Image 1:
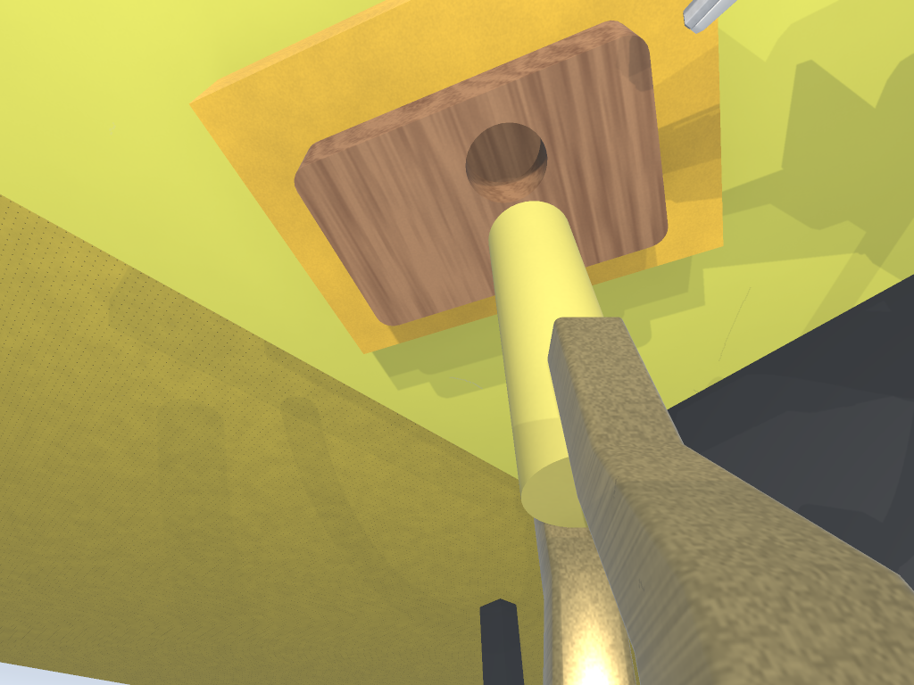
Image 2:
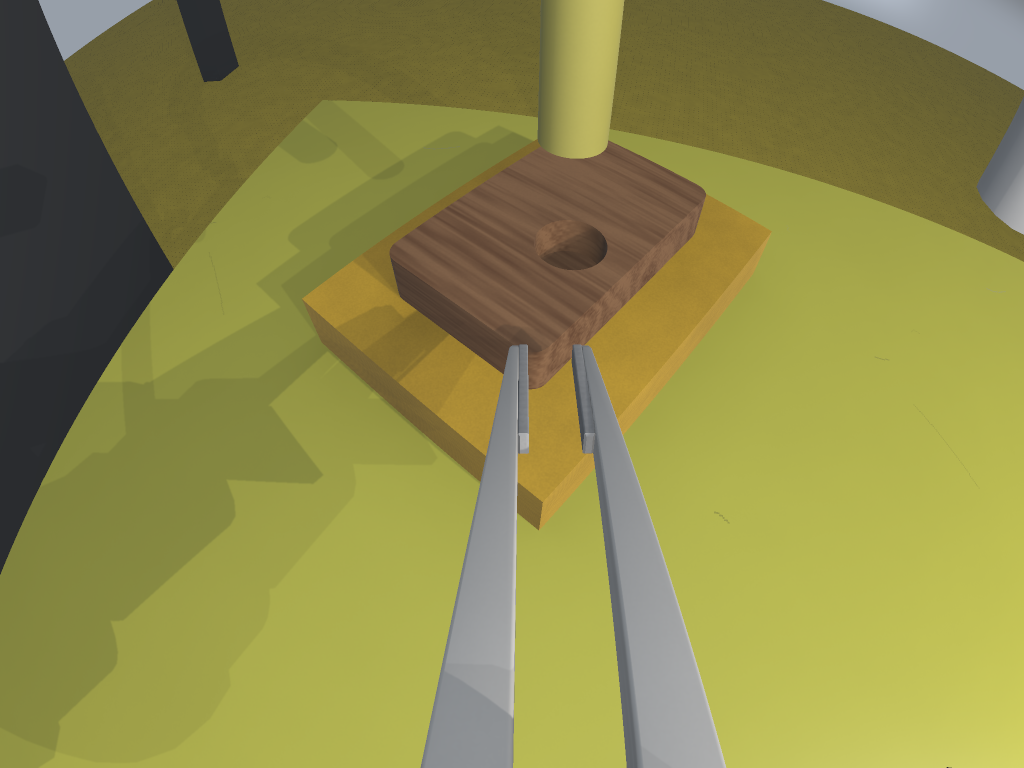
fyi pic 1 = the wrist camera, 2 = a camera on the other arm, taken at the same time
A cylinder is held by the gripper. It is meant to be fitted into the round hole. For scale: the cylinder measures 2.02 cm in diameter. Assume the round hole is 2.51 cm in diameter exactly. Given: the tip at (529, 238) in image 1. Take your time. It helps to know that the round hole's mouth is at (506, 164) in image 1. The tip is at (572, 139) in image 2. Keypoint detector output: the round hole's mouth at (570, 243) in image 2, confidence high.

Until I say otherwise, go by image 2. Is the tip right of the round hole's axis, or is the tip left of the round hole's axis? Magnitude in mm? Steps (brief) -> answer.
Tip at (572, 139), round hole at (570, 243)
Gap along the axis ≈ 41.8 mm
Pushed straight in, it lands at (563, 243)
Its miss has a component of 7.0 px left
Scale that way ≈ 2.95 px/mm
Offset = 7.0 / 2.95 = 2.4 mm
So: Left, 2.4 mm
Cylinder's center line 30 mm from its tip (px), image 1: (548, 315)
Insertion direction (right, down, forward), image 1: [-0.02, -0.67, 0.74]
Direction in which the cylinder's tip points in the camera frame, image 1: [-0.02, -0.67, 0.74]
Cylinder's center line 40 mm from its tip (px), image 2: (581, 10)
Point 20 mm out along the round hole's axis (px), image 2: (575, 198)
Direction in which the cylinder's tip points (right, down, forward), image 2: [0.01, 0.54, 0.84]
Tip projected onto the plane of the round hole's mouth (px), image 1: (512, 169)
